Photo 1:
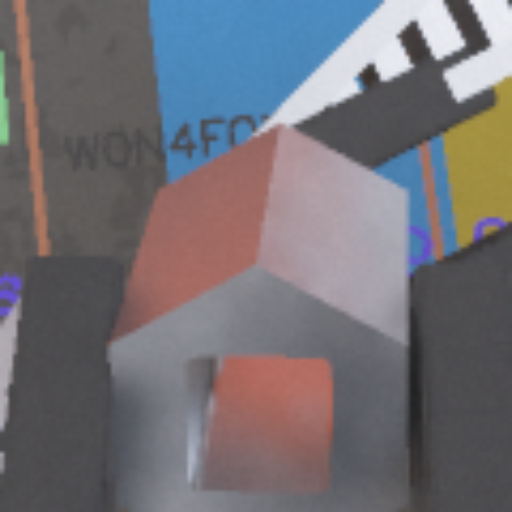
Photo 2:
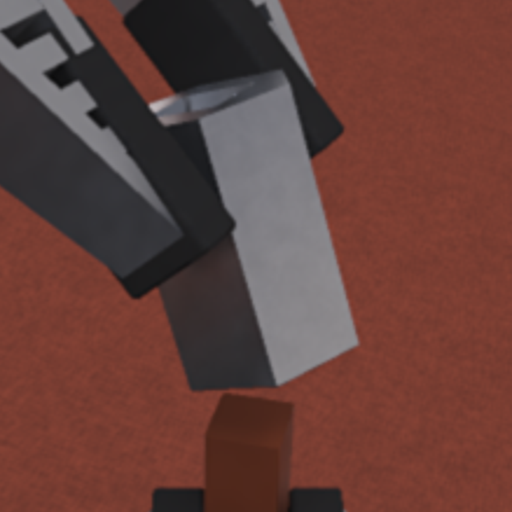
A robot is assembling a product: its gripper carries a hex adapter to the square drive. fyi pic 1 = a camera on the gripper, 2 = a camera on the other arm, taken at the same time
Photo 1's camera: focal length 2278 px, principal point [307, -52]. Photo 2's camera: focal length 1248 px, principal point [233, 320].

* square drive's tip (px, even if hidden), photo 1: [288, 283]
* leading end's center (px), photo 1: [283, 257]
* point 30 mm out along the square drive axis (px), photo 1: [297, 289]
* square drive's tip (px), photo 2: [250, 419]
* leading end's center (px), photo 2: [271, 352]
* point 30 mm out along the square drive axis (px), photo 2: [256, 205]
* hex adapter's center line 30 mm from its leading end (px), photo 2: [201, 110]
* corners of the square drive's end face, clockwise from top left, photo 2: [222, 391], [295, 403], [279, 449], [203, 436]
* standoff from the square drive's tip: 10 mm
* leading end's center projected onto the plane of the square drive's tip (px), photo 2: [269, 422]
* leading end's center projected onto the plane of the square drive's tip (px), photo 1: [281, 256]
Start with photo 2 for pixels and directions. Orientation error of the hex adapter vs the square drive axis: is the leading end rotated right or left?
right
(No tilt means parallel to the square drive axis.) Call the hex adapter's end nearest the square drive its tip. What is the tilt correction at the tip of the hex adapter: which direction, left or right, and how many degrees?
Left, 17°
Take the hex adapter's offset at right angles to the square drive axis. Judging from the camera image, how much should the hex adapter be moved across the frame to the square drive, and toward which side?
2 mm toward the left
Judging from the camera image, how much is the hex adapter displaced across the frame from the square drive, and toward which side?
2 mm toward the right
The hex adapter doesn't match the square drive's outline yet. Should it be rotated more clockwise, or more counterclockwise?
It should be rotated more counterclockwise.
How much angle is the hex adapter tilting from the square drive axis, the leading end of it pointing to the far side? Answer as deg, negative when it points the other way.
-13
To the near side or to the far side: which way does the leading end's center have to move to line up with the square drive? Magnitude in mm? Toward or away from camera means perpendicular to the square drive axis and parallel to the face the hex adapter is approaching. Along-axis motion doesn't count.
0 mm
